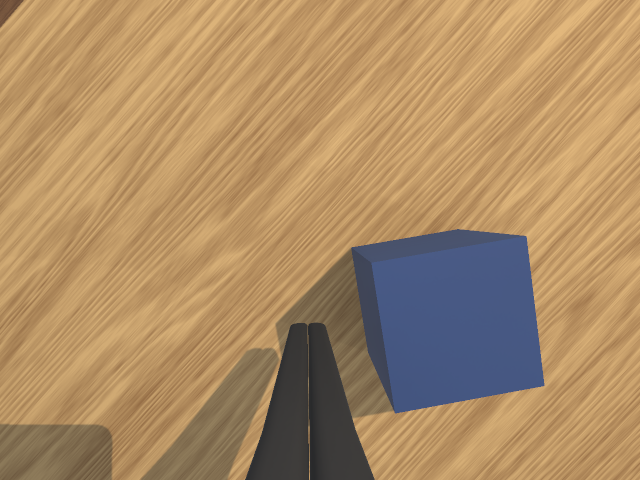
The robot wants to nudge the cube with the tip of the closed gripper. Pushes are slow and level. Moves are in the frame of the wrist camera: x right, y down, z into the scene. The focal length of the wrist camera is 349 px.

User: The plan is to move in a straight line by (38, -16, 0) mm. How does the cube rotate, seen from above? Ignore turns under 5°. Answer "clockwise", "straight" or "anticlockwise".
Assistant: clockwise

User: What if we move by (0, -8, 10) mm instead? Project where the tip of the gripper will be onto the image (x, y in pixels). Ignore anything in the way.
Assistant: (308, 300)

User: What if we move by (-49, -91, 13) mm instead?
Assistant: (178, 81)

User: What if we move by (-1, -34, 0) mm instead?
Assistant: (305, 230)

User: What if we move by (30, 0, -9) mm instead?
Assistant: (402, 337)

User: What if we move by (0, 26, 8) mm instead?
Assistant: (308, 395)

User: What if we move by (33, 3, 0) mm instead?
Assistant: (405, 339)
